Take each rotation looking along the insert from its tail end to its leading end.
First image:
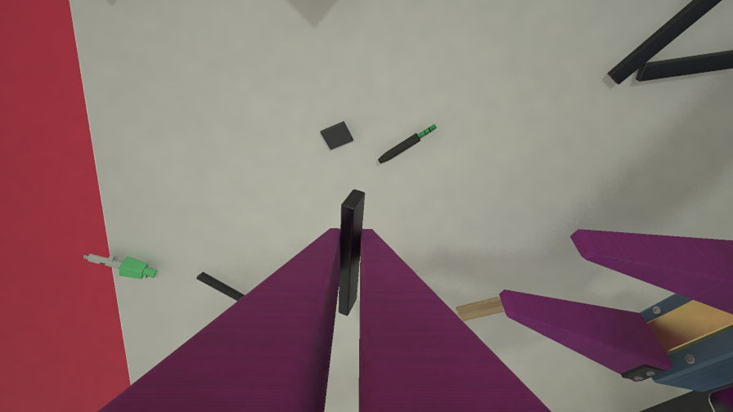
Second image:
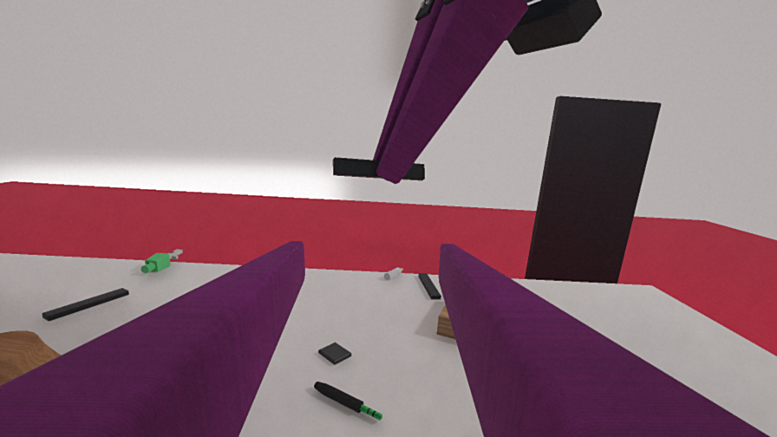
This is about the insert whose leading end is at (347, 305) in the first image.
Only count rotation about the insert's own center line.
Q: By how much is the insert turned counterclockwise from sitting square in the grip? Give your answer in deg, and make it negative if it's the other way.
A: -22
